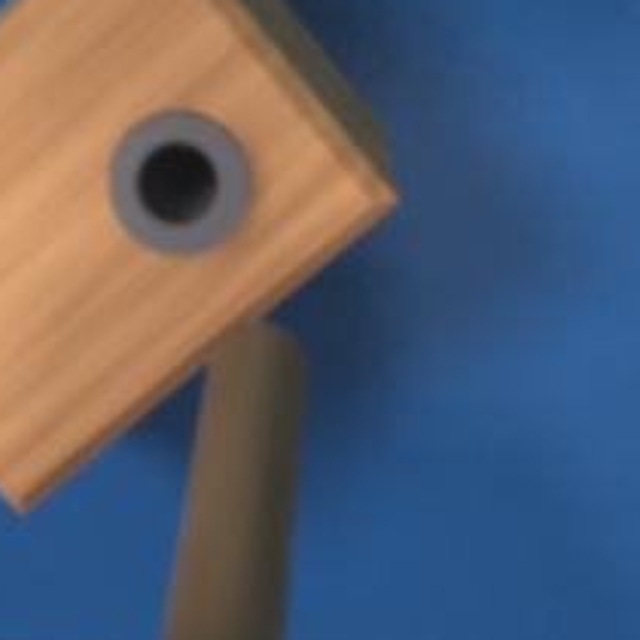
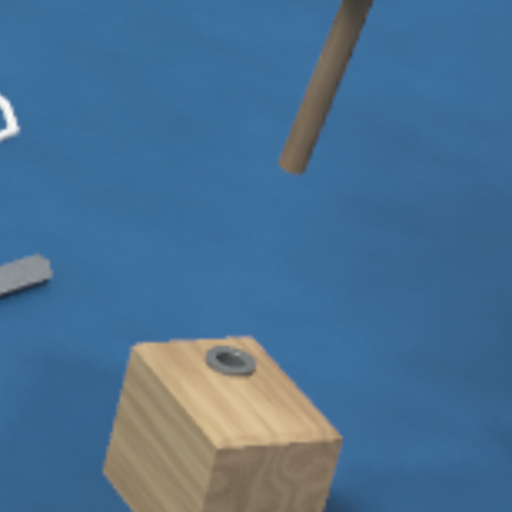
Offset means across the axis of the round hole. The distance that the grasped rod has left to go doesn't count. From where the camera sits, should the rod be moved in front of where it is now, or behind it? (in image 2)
in front
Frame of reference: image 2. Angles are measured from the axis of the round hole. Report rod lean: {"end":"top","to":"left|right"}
{"end":"top","to":"right"}
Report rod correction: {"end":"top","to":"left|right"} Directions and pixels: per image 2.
{"end":"top","to":"left"}
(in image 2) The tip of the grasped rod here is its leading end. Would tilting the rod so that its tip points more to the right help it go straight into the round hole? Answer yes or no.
yes
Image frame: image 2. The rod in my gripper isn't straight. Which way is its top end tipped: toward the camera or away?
Toward the camera.
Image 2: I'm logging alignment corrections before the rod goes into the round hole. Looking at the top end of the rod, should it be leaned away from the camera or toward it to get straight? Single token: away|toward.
away
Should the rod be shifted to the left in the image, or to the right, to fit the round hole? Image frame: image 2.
It should be shifted to the left.
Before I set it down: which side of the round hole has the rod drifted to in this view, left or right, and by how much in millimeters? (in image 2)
Right, 2.2 millimeters
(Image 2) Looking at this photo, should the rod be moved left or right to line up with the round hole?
It should be moved left.
